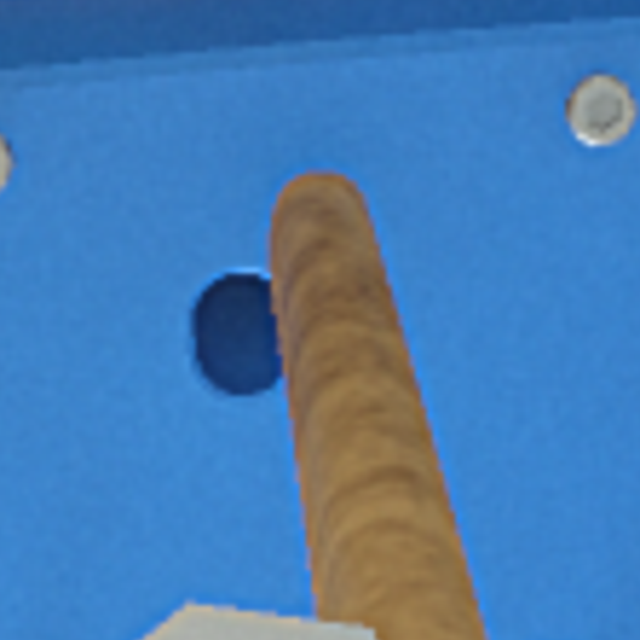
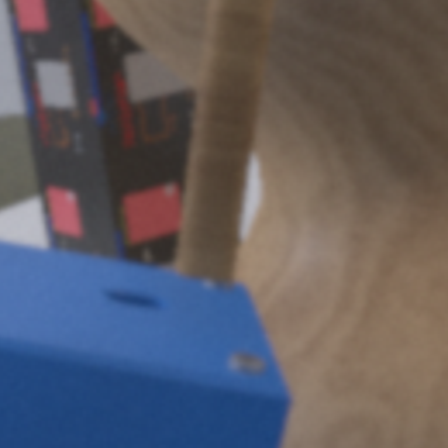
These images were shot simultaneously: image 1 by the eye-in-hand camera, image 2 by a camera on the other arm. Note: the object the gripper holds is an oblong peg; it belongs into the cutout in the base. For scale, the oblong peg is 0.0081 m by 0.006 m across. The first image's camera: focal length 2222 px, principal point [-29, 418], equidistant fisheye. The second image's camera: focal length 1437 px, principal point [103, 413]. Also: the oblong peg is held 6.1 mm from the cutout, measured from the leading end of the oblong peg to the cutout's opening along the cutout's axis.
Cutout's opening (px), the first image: [243, 336]
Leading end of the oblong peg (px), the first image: [317, 231]
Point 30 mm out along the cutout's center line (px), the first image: [263, 501]
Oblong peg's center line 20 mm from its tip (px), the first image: [342, 350]
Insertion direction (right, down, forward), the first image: [0.08, -0.32, 0.94]
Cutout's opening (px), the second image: [135, 298]
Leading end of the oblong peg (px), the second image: [204, 276]
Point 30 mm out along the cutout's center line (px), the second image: [178, 83]
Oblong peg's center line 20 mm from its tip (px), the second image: [224, 128]
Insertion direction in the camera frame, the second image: [-0.18, 0.93, 0.33]
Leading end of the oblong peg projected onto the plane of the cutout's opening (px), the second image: [195, 318]
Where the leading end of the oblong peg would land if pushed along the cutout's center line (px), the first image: [310, 208]
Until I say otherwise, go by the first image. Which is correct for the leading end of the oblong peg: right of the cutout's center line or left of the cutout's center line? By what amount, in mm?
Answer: 6 mm right
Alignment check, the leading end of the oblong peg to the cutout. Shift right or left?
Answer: Left
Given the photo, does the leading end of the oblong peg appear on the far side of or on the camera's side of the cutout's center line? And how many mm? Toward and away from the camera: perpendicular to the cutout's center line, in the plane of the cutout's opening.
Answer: 8 mm to the camera's side
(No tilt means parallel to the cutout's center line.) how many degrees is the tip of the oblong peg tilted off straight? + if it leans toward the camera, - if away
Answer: +4°
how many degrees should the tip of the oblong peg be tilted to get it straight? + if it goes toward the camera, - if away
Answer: -4°
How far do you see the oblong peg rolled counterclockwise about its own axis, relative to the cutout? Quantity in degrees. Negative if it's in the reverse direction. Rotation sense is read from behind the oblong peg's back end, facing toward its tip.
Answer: -14
